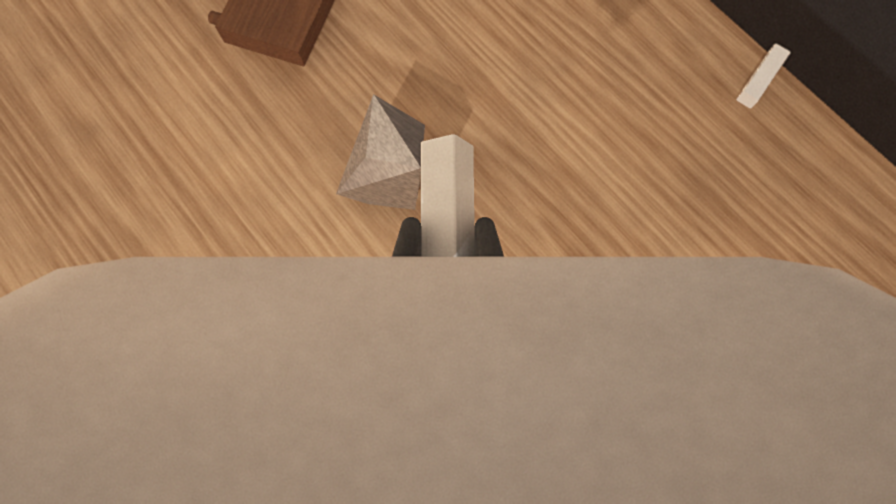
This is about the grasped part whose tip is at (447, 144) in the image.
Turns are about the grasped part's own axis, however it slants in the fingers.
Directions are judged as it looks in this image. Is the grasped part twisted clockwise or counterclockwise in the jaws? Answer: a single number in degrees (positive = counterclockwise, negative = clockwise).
31.3
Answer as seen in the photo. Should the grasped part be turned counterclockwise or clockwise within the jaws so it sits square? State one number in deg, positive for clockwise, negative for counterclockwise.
31.3
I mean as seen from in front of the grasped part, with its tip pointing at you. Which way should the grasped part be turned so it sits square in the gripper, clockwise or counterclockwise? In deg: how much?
counterclockwise, 31.3 degrees
